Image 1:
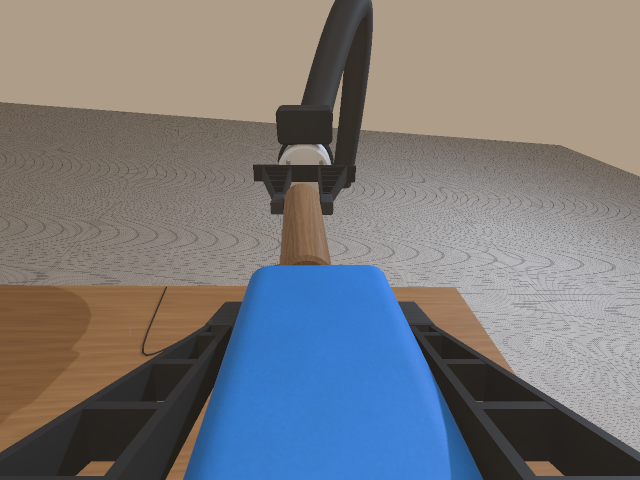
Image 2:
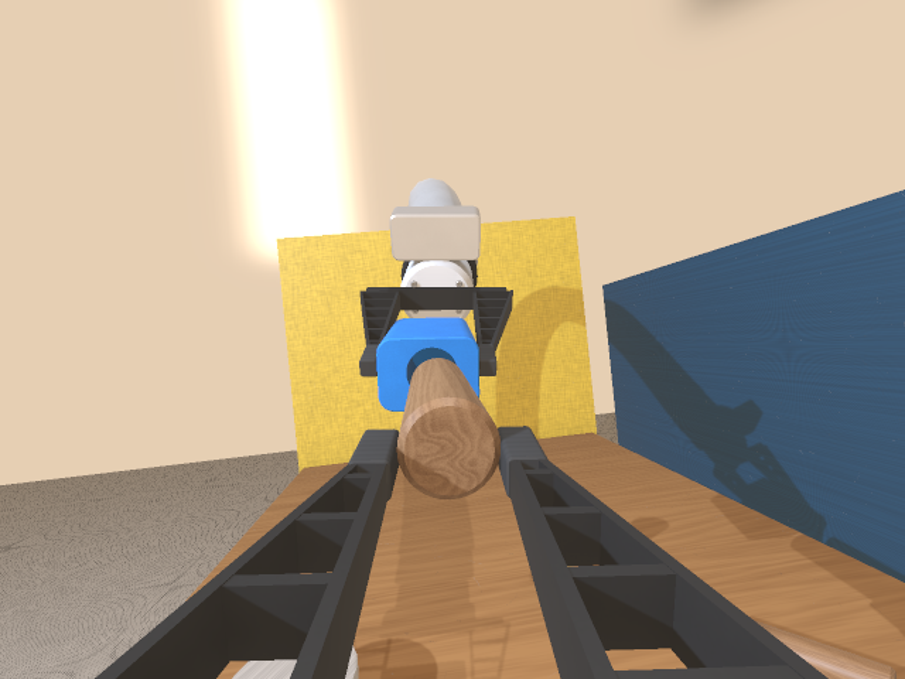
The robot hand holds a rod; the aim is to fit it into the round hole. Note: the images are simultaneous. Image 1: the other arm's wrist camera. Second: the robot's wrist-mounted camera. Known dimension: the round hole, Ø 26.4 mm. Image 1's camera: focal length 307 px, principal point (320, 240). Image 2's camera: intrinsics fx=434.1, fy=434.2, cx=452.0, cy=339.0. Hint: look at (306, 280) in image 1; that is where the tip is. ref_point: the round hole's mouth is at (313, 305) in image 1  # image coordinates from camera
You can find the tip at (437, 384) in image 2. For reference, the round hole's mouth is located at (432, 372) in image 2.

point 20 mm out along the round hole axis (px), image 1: (312, 279)
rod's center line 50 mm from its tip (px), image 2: (441, 407)
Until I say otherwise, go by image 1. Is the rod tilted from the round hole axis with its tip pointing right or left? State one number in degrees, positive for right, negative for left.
2
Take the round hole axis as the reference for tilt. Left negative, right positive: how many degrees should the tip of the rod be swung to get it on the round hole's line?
-2°
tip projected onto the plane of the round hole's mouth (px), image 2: (437, 373)
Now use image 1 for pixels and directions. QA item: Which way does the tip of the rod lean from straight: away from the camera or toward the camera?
The tip leans 7° away from the camera.
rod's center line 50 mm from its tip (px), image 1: (303, 229)
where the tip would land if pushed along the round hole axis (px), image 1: (306, 306)
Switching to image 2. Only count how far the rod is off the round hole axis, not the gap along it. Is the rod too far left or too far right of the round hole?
right
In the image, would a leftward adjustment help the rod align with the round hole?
Yes
